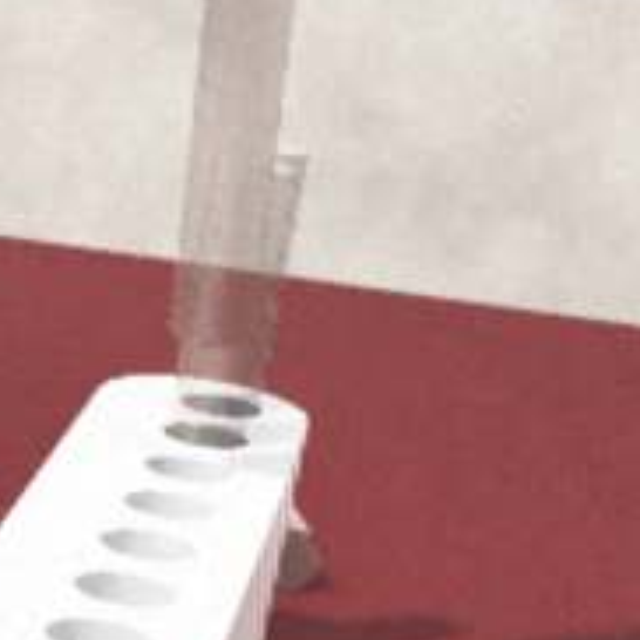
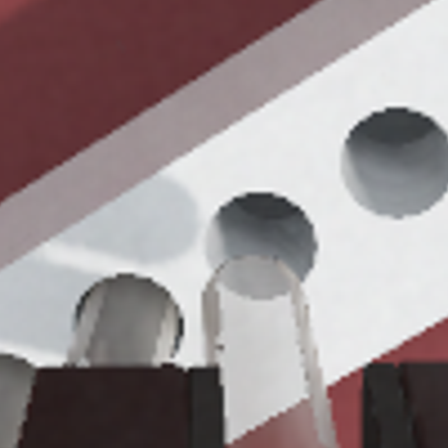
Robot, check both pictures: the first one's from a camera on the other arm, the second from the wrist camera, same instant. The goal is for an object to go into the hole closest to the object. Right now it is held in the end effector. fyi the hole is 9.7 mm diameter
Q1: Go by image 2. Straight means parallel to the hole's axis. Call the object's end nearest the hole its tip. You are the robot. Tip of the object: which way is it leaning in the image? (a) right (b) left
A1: b
